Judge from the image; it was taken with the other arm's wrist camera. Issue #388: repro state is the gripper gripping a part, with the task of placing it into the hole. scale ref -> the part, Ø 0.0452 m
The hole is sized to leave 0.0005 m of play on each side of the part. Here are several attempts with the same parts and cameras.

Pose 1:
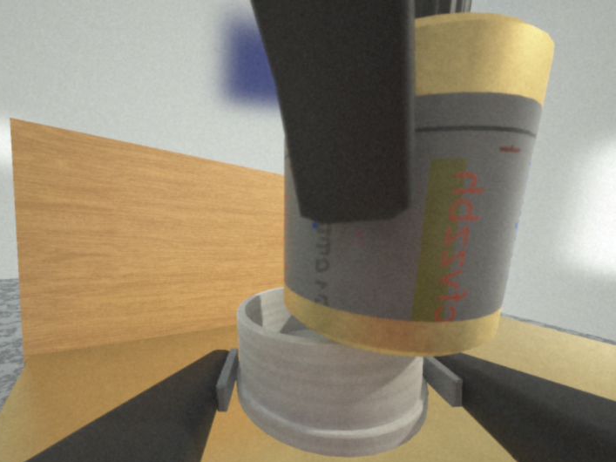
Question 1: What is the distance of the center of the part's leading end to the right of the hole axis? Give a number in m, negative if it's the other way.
0.013
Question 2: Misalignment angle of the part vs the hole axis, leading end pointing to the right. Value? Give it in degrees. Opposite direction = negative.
-3
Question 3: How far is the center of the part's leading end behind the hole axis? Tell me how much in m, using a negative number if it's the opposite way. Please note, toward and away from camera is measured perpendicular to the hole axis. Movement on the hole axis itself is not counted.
-0.008
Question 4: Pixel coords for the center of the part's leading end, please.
[374, 308]
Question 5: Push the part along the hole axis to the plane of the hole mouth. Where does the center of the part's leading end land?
[374, 316]
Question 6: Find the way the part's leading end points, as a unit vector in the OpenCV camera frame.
[0.01, 0.98, 0.22]

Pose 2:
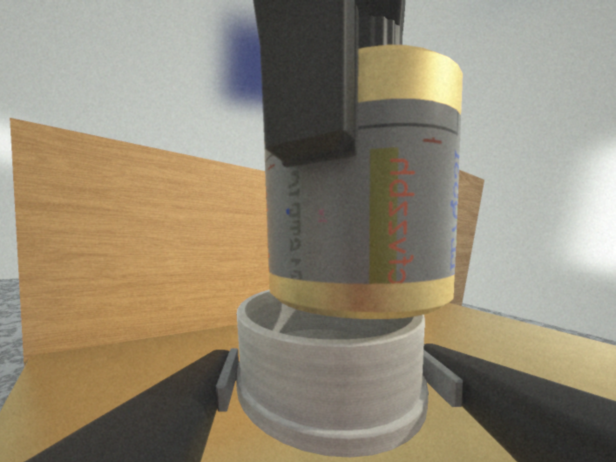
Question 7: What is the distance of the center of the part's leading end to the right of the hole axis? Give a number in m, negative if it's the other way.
0.008
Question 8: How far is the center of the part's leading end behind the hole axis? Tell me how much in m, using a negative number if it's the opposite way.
-0.002
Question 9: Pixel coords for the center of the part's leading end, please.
[351, 294]
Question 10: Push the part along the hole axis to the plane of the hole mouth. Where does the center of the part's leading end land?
[351, 307]
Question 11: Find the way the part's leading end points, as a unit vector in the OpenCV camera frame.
[0.04, 0.99, 0.10]
